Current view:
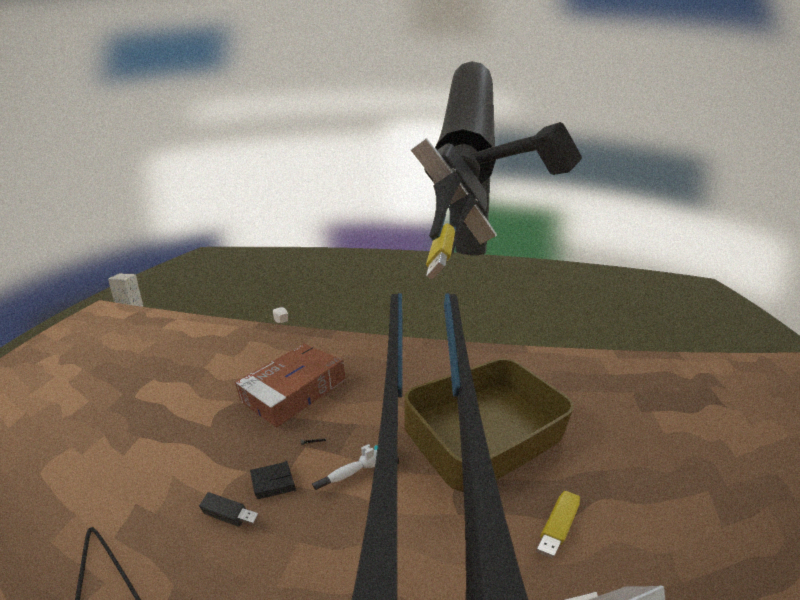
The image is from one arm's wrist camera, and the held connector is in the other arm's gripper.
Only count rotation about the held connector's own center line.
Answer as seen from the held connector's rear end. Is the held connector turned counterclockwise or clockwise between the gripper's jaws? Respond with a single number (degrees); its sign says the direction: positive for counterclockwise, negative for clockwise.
-18.0
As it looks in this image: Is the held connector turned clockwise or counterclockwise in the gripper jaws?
Counterclockwise
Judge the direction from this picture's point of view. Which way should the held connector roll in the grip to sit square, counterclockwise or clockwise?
Clockwise
